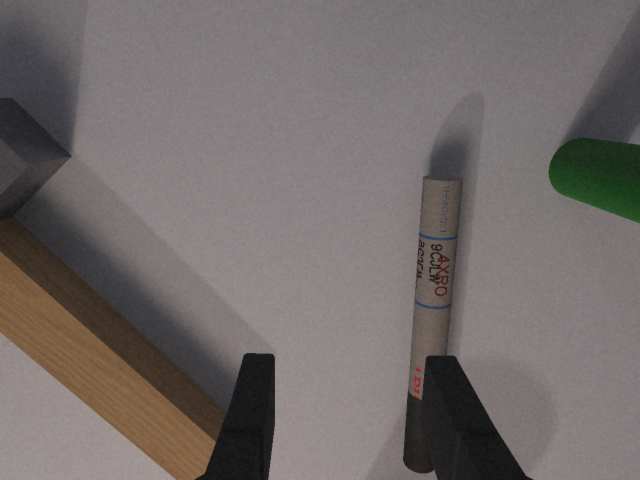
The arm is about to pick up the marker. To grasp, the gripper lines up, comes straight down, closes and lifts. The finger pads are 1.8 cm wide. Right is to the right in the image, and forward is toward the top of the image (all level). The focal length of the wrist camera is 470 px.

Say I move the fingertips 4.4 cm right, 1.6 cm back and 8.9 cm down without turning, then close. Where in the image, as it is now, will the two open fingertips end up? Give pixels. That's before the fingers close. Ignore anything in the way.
(390, 302) and (472, 303)

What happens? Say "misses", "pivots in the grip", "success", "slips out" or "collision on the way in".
success

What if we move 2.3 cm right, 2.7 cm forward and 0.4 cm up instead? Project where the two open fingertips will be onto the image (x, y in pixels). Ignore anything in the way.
(371, 294) and (532, 296)

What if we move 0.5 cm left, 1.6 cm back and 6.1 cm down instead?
(276, 333) and (372, 334)

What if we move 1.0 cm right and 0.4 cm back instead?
(315, 404) and (460, 405)

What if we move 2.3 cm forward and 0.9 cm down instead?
(275, 291) and (420, 293)

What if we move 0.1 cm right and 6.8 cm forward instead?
(272, 109) and (447, 112)

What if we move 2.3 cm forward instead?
(272, 305) and (427, 307)

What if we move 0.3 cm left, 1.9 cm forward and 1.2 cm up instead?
(255, 346) and (426, 349)
